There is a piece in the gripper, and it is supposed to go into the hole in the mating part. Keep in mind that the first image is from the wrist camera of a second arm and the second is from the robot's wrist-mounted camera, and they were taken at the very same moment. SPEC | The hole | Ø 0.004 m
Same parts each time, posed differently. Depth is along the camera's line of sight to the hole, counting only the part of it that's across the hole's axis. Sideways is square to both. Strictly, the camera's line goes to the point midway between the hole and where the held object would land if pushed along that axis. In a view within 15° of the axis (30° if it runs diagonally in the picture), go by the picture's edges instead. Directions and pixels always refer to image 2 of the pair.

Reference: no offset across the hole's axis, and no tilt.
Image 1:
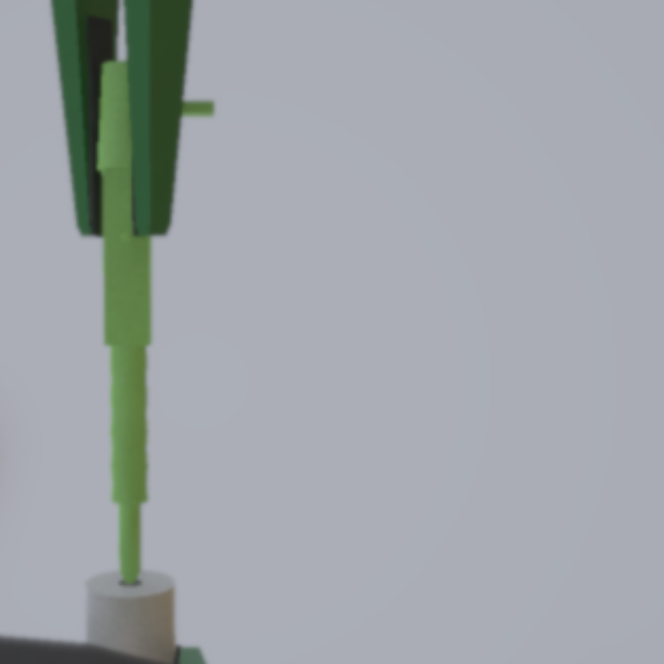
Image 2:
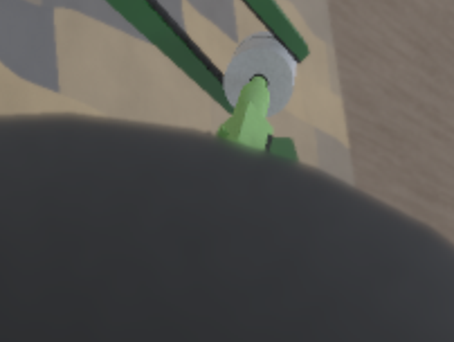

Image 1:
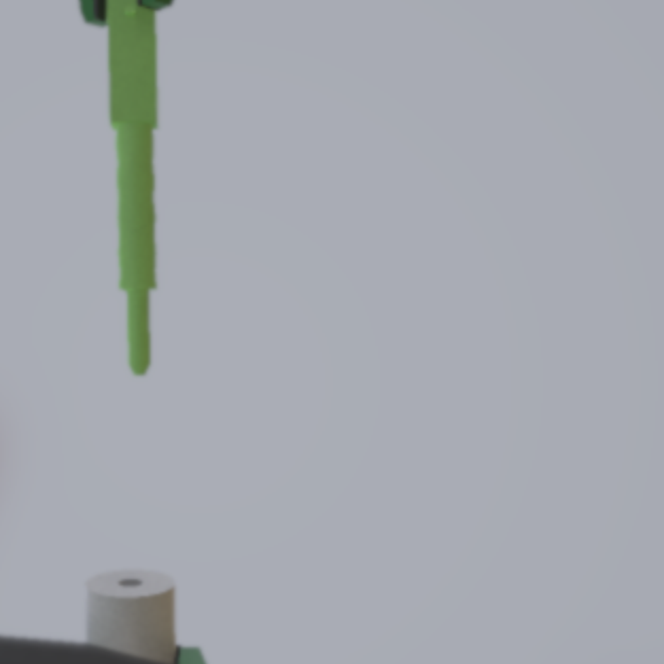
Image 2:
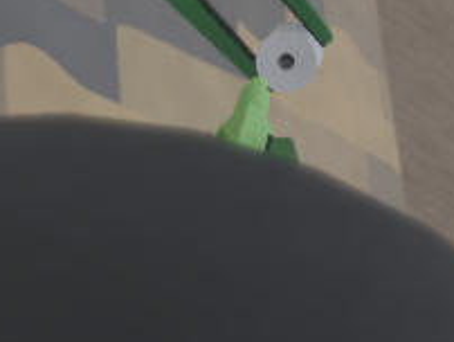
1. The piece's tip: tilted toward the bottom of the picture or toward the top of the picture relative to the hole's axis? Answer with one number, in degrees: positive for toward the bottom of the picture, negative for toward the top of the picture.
-2

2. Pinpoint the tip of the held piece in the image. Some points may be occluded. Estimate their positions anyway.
[258, 83]

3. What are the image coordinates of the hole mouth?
[286, 61]

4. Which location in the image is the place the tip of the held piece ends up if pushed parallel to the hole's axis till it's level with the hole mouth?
[275, 60]

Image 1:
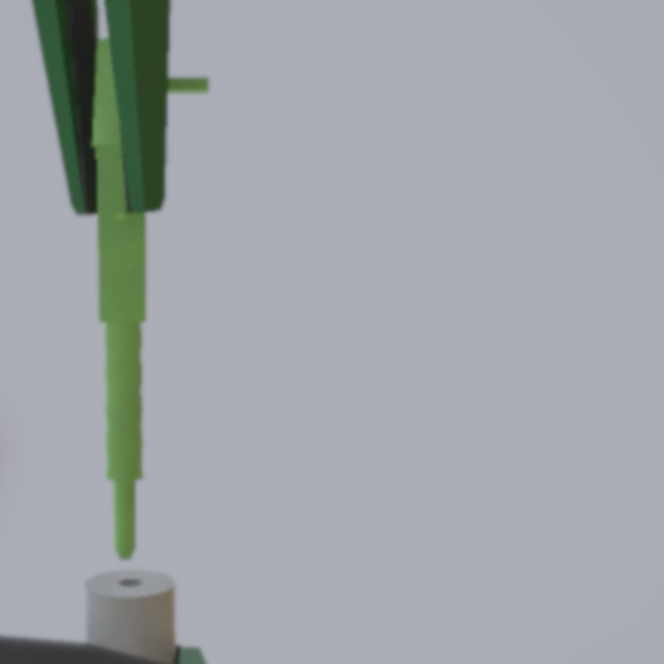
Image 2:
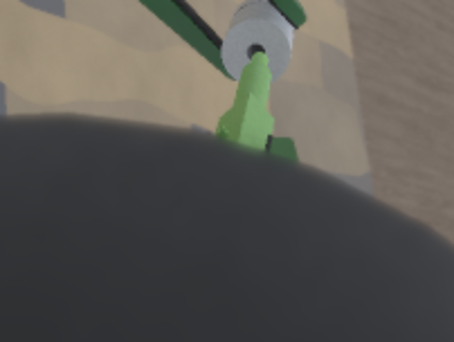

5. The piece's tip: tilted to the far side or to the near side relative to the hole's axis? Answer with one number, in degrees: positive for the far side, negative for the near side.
0

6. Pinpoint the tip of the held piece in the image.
[260, 57]

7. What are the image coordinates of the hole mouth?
[256, 52]

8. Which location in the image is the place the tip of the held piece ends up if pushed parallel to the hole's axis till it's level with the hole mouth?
[261, 53]

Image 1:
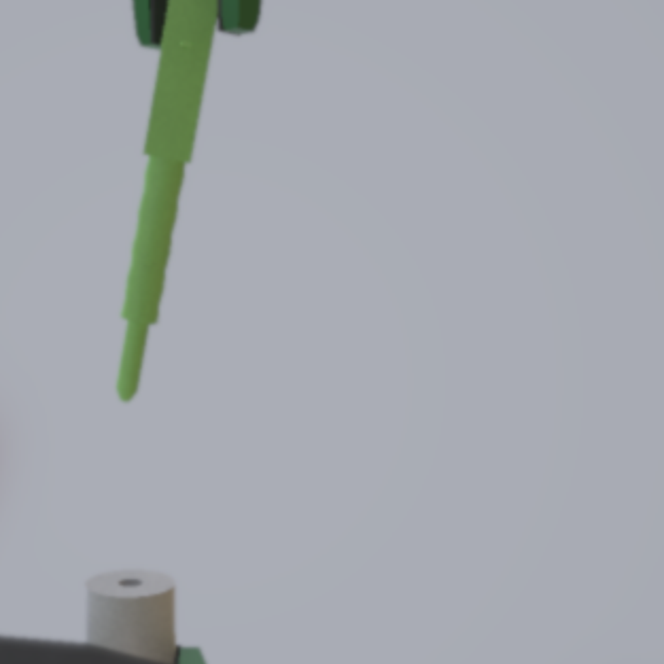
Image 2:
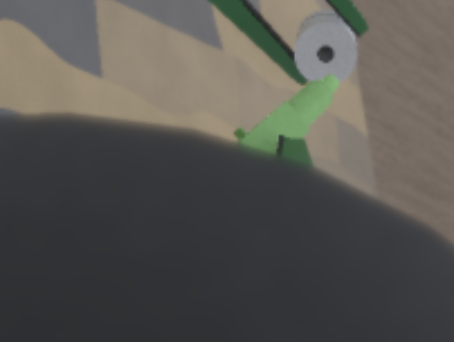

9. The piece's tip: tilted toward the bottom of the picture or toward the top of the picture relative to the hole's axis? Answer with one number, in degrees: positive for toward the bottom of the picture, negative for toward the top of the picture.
-1

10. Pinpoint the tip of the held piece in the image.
[332, 81]

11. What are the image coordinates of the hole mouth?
[325, 54]

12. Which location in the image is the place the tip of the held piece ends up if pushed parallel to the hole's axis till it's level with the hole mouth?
[331, 56]

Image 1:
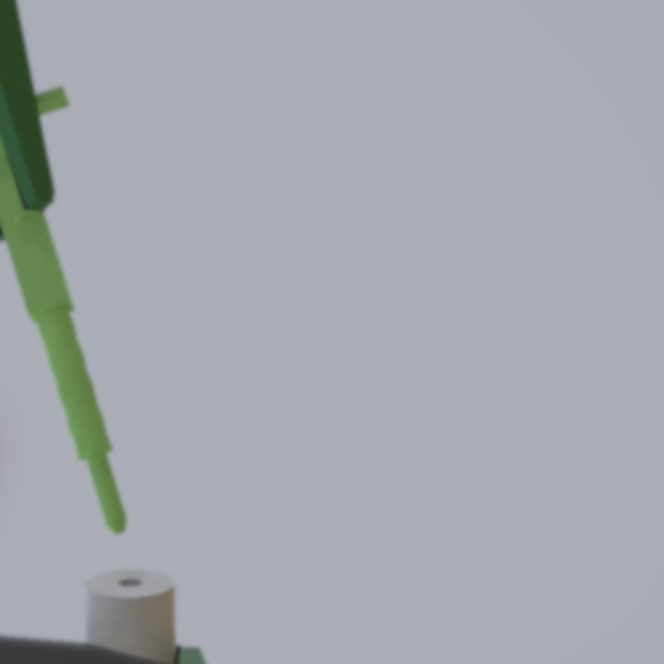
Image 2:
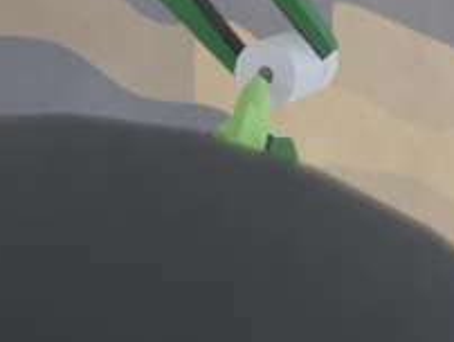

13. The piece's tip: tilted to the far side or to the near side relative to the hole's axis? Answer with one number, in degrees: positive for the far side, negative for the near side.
22

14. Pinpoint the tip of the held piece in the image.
[258, 83]

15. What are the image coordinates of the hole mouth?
[265, 75]

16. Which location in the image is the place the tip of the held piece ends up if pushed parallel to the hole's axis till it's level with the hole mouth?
[275, 76]
